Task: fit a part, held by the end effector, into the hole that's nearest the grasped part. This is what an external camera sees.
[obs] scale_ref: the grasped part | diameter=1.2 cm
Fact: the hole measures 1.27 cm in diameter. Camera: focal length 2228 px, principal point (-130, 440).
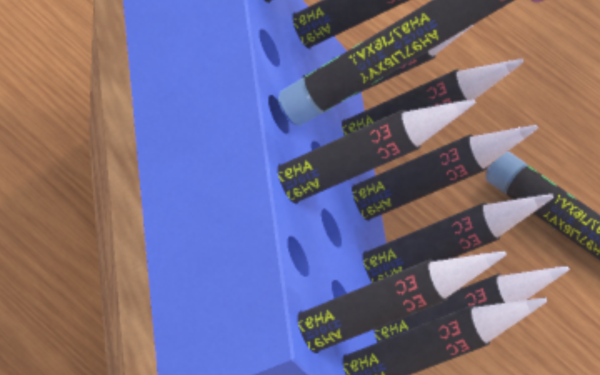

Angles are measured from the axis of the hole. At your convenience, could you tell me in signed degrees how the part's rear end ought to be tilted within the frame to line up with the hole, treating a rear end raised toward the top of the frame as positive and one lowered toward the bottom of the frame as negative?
-6°

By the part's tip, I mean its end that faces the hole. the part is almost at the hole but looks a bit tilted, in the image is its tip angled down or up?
its tip is angled down.
